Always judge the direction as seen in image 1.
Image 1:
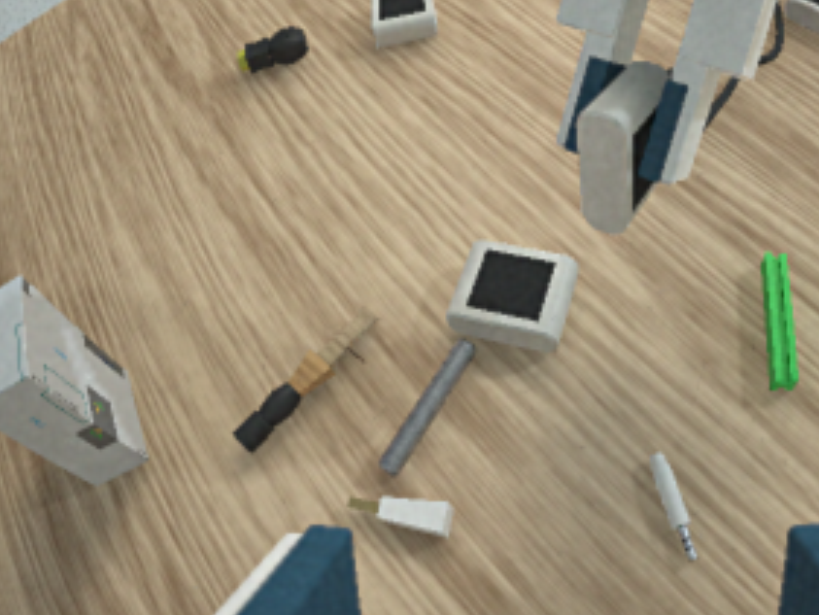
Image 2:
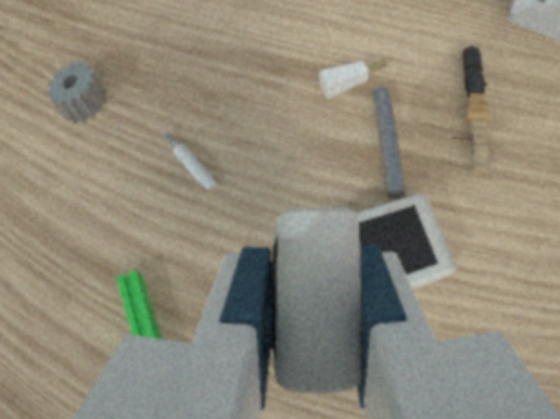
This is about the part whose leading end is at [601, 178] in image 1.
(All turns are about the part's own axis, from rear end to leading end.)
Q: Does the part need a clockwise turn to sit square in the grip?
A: Yes

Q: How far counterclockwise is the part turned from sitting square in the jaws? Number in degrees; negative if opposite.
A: 6
